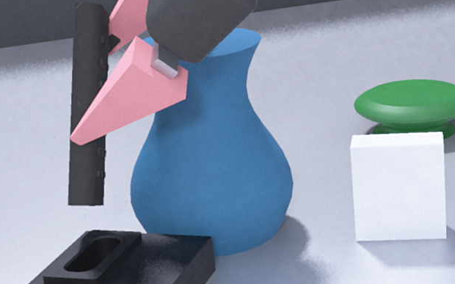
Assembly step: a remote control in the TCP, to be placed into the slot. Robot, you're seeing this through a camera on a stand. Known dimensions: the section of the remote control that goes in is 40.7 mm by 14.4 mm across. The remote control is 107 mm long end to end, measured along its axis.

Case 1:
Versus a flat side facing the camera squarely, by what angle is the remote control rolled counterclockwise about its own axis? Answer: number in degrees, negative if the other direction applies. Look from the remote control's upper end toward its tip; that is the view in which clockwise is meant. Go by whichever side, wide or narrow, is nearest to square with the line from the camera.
-9
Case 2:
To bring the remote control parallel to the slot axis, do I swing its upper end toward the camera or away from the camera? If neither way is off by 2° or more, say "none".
Toward
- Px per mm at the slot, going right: 1.9
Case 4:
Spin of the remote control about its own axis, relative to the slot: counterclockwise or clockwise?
Counterclockwise
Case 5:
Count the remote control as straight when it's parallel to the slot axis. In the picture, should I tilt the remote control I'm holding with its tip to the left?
No
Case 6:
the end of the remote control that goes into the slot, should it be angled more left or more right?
right
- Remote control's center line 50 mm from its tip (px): (89, 113)
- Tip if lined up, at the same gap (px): (88, 219)
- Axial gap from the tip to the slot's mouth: 19 mm
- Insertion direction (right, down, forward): [0.06, 0.94, 0.34]
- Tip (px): (86, 205)
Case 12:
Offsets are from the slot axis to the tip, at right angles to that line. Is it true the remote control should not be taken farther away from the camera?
Yes
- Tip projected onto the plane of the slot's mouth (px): (91, 238)
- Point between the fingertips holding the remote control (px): (84, 99)
